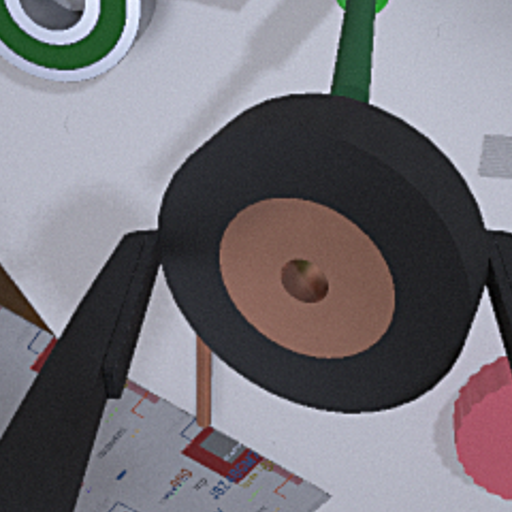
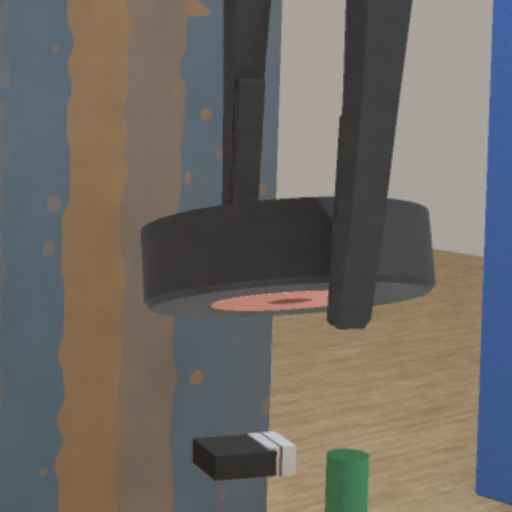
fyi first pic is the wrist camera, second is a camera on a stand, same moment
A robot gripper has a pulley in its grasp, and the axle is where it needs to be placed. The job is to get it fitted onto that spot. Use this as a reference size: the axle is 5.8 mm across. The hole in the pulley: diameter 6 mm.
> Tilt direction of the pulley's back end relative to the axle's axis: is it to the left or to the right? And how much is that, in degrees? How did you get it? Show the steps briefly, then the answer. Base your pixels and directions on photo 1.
Leading end at [335, 235]
10 mm back along its center line: [305, 279]
If it were straight, that would be at [330, 282]
The difference has a component of 25.1 px to the left
At about 8.65 px/mm, that's 25.1 / 8.65 = 2.9 mm
Its back end leans asin(2.9 / 10) = 17° that way, so its leading end points to the right
Answer: 17° left
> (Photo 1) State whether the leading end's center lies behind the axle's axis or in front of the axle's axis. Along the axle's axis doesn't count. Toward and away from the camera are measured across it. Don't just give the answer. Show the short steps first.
Photo 1: leading end at [335, 235], axle at [348, 104]
Photo 2: leading end at [290, 301], axle at [348, 454]
Let g be the gap along the axis, d the offset away from photo 1's camera, and s the offset to the right in photo 1
s ≈ 0.4 mm
In photo 1 it looks 16.5 mm out along the axis: 0.4 g + 0.92 d = 16.5
In photo 2 it looks 19.4 mm out along the axis: 0.96 g - 0.08 d - 0.25 s = 19.4
Solving: g = 21.0 mm, d = 8.8 mm
Answer: behind
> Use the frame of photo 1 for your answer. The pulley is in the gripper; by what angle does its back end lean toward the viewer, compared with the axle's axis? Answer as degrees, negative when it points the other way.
-2
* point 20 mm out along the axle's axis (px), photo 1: [340, 169]
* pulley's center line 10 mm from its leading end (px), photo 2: [284, 227]
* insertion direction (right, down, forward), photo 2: [-0.03, 1.00, 0.03]
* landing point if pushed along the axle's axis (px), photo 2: [285, 457]
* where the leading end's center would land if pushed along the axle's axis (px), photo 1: [344, 159]
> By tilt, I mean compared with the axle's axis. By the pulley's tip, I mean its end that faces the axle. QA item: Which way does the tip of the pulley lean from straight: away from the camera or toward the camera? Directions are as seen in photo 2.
The tip leans 16° toward the camera.
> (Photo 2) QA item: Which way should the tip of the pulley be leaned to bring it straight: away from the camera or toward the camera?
The tip should be leaned 16° away from the camera.
